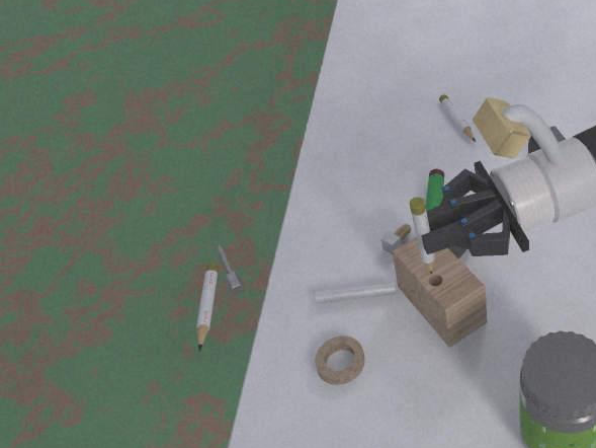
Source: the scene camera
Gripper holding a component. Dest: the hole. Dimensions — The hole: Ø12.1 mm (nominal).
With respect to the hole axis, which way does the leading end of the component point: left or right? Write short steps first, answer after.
Leading end at (431, 273)
50 mm back along its center line: (424, 237)
If it were straight, that would be at (426, 232)
The difference has a component of 3.1 px left
At about 1.27 px/mm, that's 3.1 / 1.27 = 2.4 mm
Its tail end leans asin(2.4 / 50) = 3° that way, so its leading end points right
So: Right
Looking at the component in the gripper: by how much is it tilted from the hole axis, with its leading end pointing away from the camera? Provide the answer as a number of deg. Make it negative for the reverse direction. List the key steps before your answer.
If it were straight, the component would be seen about 40° from end-on
It's seen about 34° from end-on
Its tail end leans 40 - 34 = 6° toward the camera, so its leading end points away from the camera
So: 6
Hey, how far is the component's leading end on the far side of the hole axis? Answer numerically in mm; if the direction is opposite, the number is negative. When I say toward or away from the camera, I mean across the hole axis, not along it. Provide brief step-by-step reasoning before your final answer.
Leading end at (431, 273), hole at (435, 280)
Gap along the axis ≈ 10.7 mm
Pushed straight in, it lands at (432, 281)
Its miss has a component of 0.9 px toward the camera
Scale that way ≈ 0.94 px/mm
Offset = 0.9 / 0.94 = 1.0 mm
So: -1.0
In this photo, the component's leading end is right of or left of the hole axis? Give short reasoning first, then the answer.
Leading end at (431, 273), hole at (435, 280)
Gap along the axis ≈ 10.7 mm
Pushed straight in, it lands at (432, 281)
Its miss has a component of 3.4 px left
Scale that way ≈ 1.18 px/mm
Offset = 3.4 / 1.18 = 2.9 mm
So: Left
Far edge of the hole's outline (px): (435, 274)
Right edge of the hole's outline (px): (442, 279)
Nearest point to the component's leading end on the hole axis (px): (434, 272)
